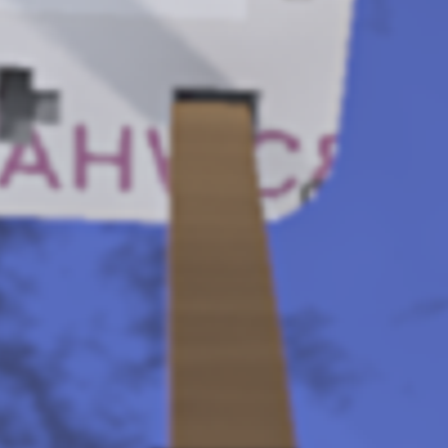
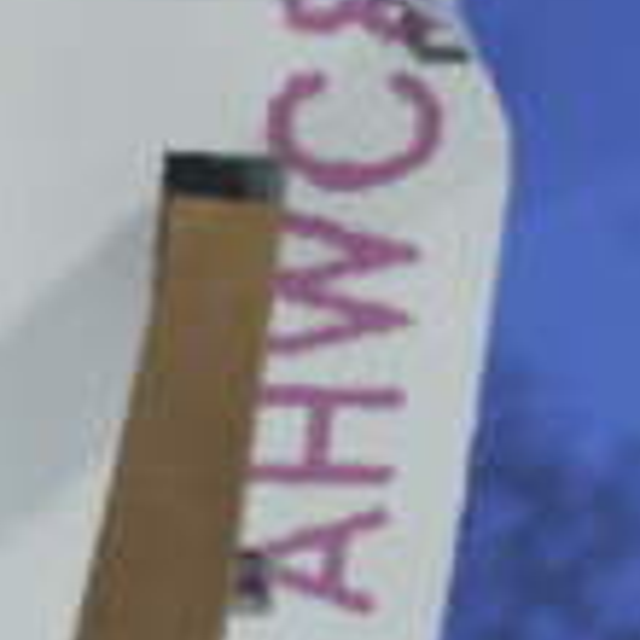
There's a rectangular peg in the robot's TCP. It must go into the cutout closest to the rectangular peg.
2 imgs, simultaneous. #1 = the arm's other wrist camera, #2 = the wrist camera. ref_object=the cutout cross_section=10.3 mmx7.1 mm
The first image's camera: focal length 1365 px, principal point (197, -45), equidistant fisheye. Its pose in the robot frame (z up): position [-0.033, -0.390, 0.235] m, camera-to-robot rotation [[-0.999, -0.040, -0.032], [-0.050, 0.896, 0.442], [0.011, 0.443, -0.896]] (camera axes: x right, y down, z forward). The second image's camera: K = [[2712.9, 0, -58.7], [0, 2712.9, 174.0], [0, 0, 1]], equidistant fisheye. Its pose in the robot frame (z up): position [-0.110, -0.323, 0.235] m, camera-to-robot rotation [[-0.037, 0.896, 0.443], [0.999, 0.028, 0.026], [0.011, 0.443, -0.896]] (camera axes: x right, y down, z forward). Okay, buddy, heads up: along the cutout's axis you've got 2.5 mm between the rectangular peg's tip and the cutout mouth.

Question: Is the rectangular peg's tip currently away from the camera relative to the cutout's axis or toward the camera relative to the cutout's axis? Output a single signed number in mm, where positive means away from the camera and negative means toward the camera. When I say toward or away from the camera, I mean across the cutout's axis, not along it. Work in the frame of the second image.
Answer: 0.9
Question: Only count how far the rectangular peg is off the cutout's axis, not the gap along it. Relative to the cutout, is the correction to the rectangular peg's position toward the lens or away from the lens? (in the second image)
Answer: Toward the lens
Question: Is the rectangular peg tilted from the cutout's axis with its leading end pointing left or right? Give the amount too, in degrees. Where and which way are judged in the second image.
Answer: right, 10 deg
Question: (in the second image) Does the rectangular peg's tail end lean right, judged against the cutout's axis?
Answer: no
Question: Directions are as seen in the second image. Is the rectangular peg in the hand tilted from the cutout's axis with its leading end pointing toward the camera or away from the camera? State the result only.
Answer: away
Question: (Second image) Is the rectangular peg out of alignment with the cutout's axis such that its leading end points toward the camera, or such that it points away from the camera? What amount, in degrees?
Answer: away, 3 deg
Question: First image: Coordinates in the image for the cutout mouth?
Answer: (215, 114)
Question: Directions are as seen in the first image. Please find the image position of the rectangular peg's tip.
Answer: (208, 126)
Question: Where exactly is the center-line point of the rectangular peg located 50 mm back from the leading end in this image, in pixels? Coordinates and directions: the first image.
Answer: (224, 359)
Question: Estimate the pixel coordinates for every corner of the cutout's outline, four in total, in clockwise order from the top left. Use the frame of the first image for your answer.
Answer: (172, 86), (261, 90), (257, 140), (170, 137)
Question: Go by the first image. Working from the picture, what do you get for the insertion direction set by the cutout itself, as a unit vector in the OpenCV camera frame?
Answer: [-0.01, -0.44, 0.90]
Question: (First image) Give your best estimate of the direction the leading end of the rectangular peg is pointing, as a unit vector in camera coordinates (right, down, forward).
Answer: [-0.02, -0.27, 0.96]
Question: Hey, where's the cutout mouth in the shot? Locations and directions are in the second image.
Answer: (219, 235)
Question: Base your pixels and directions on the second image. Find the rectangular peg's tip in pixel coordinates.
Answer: (223, 271)
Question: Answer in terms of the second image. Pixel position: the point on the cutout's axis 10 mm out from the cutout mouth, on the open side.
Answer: (238, 323)
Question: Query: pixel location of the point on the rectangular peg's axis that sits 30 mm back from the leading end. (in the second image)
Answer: (166, 573)
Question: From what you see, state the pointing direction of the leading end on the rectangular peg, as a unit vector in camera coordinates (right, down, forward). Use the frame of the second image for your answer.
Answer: [0.18, -0.43, 0.88]
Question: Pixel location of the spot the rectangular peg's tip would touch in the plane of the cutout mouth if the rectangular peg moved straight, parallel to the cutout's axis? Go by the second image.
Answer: (218, 250)
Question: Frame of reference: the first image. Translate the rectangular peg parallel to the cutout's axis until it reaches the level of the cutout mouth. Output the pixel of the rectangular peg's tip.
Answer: (207, 114)
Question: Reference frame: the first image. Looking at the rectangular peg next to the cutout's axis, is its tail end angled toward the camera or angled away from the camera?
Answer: toward
